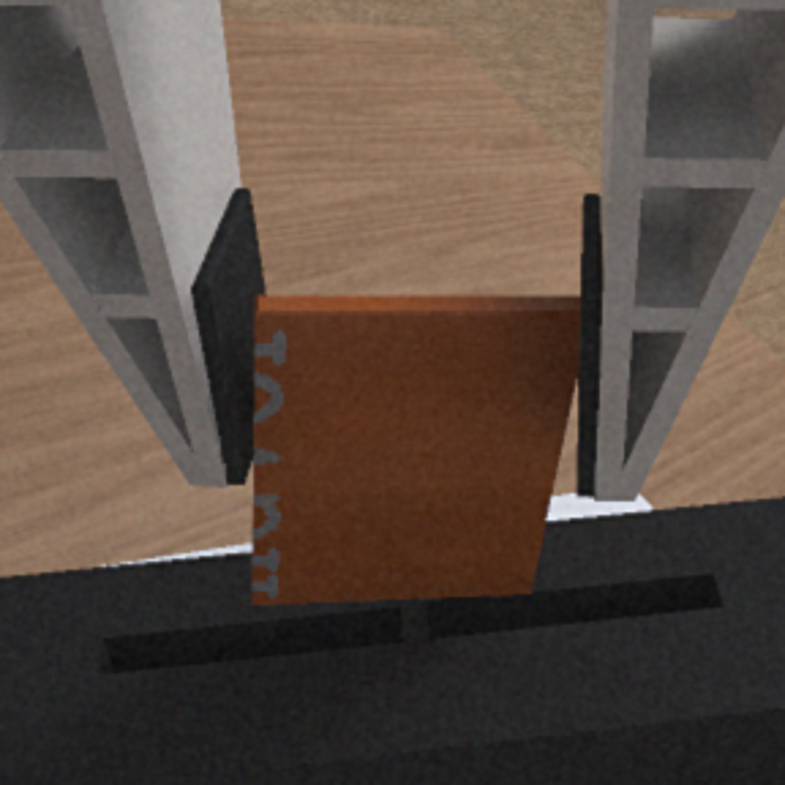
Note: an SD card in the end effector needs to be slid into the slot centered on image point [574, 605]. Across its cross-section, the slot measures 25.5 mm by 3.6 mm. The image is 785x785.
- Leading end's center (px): [392, 591]
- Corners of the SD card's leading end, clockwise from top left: [251, 586], [526, 576], [530, 595], [251, 606]
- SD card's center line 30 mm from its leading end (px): [423, 324]
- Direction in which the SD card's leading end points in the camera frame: [-0.11, 0.80, 0.59]
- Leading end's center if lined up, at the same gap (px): [574, 592]
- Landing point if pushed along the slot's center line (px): [393, 603]
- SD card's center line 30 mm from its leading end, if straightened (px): [367, 334]
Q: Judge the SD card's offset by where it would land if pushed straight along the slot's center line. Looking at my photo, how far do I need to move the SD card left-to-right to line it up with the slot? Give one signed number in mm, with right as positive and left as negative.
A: +15.7 mm
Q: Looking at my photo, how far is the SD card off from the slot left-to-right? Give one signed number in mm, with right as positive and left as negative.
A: -15.7 mm
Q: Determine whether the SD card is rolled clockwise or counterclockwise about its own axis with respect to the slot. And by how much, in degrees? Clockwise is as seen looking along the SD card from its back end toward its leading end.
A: Counterclockwise, 1°
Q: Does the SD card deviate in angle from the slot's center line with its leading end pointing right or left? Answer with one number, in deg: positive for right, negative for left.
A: -8
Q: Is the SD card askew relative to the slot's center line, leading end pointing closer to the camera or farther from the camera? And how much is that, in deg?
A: Closer, 2°
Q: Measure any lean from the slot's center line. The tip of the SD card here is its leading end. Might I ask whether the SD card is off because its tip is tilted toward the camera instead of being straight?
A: Yes
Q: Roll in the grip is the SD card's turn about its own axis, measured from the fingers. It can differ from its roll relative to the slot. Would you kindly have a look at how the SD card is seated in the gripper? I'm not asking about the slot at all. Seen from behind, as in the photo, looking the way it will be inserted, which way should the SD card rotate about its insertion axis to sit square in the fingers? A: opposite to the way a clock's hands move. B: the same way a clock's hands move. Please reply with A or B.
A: B
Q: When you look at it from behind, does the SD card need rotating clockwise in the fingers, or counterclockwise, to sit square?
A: clockwise
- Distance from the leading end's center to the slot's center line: 15.7 mm
